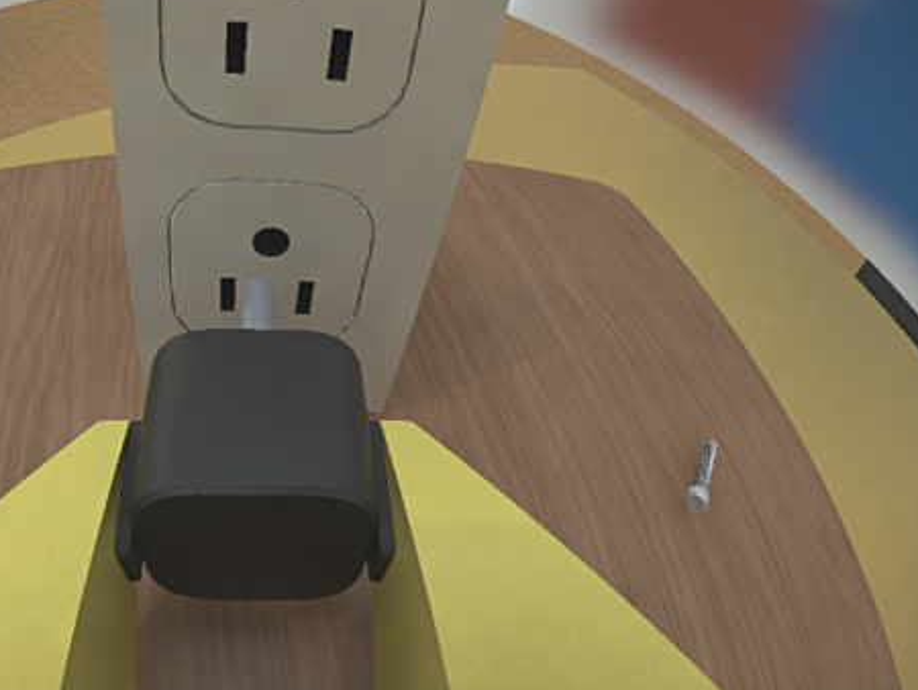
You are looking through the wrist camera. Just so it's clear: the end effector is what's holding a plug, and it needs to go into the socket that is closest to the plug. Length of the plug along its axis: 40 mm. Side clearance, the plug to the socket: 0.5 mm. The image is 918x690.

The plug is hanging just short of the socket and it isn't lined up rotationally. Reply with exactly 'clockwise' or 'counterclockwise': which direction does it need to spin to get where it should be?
clockwise

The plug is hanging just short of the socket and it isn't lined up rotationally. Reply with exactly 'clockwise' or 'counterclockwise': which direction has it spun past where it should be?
counterclockwise

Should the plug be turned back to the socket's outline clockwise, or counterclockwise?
clockwise

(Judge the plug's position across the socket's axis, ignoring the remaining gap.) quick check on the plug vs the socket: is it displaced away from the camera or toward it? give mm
away from the camera, 2.5 mm

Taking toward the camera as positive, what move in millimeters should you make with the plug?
2.5 mm

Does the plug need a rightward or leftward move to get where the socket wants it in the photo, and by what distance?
Rightward, 1.8 mm

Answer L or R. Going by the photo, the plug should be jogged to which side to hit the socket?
R

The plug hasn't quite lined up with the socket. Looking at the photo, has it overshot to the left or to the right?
It has overshot to the left.

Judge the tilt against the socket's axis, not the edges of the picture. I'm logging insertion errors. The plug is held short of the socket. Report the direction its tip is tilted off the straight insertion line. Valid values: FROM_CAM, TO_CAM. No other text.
FROM_CAM
